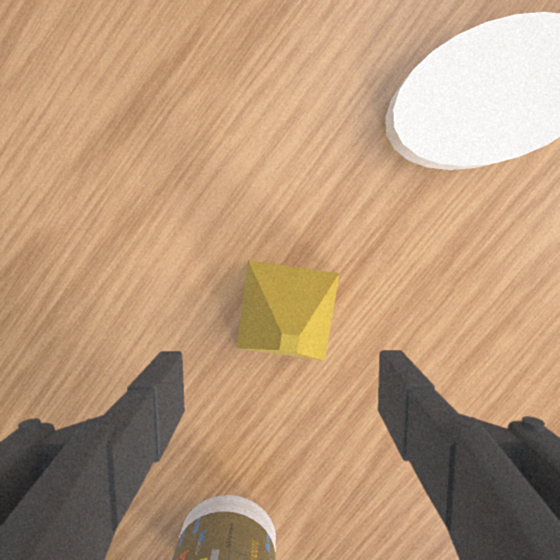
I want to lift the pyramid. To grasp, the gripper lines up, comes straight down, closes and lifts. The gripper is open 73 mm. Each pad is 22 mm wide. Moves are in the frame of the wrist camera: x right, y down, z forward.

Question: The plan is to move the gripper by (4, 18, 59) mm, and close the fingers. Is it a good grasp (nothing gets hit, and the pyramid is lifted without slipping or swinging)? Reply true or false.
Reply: false

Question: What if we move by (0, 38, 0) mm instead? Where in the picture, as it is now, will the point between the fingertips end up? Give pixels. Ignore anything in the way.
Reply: (281, 483)

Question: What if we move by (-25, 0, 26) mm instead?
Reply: (223, 367)
